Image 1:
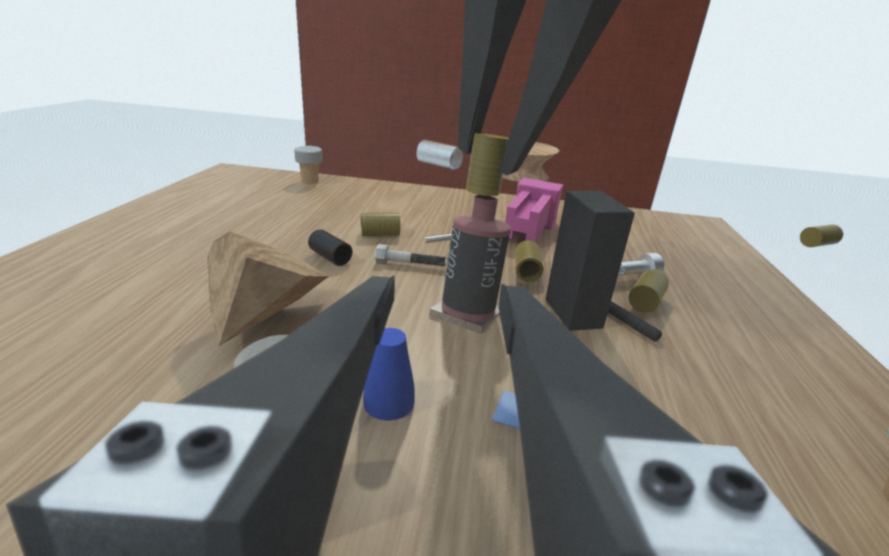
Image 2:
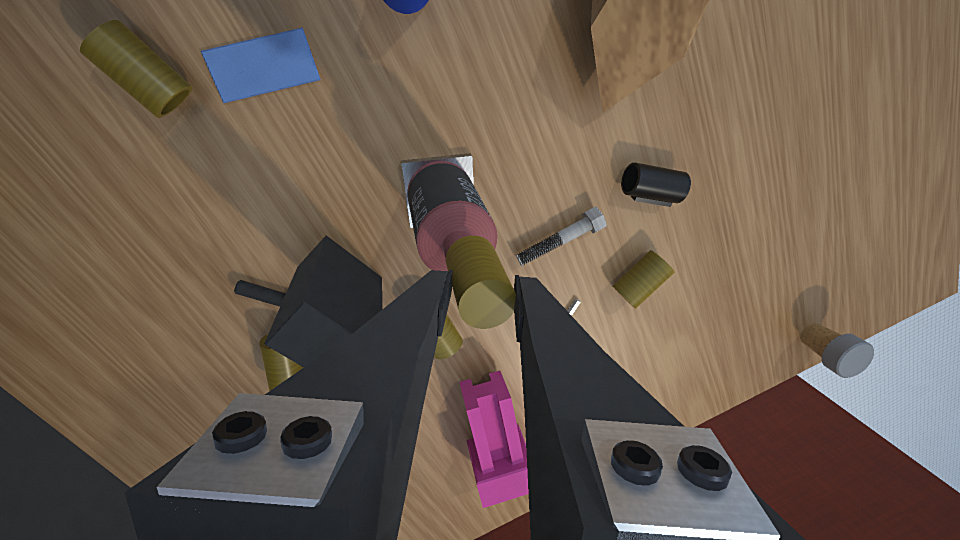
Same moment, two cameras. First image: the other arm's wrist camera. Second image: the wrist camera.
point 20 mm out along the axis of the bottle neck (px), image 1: (492, 161)
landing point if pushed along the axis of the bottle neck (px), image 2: (469, 254)
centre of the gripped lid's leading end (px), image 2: (470, 257)
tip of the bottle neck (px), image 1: (486, 197)
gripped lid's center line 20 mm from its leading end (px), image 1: (488, 156)
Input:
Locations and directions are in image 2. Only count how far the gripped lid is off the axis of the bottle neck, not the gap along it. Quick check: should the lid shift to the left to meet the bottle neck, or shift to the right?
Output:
It should shift to the left.
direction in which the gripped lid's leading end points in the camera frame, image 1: [-0.14, 0.92, 0.36]
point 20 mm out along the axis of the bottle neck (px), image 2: (474, 288)
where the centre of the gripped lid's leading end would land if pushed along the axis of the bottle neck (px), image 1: (481, 197)
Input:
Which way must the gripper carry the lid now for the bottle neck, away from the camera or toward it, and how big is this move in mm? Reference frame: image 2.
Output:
Away from the camera, 1.6 mm.
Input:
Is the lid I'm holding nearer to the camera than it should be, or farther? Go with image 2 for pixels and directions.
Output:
It's nearer than it should be.
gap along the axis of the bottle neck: 2.8 mm
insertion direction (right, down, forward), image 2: [-0.20, -0.51, 0.84]
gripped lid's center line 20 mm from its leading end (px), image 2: (481, 286)
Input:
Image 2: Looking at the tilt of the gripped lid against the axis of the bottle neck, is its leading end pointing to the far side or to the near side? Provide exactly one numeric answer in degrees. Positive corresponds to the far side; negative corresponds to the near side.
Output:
0
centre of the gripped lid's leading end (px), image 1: (482, 192)
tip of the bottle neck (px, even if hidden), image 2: (464, 259)
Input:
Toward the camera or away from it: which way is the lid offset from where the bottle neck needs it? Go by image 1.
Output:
Toward
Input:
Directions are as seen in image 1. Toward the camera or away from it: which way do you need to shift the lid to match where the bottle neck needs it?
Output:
Away
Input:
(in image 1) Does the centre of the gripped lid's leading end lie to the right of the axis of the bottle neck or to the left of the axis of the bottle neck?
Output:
left
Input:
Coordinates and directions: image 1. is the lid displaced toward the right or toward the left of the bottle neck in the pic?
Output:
toward the left
